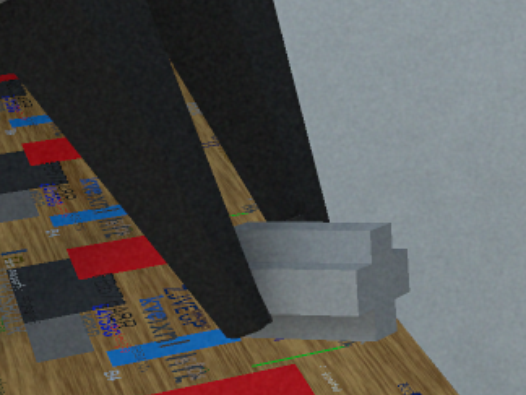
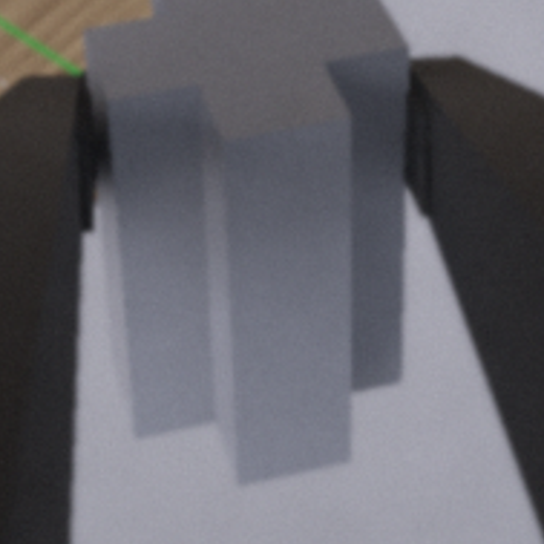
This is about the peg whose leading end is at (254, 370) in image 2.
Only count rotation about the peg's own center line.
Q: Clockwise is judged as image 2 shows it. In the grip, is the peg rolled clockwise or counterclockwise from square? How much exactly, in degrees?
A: counterclockwise, 11°

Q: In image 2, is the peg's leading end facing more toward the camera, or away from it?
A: away

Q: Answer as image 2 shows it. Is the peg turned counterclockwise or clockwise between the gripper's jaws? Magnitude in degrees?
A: counterclockwise, 11°

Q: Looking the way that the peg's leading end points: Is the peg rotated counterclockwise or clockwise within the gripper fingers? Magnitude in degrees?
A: counterclockwise, 11°

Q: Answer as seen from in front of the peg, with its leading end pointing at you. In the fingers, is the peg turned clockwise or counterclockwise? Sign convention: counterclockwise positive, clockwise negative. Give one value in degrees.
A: -11
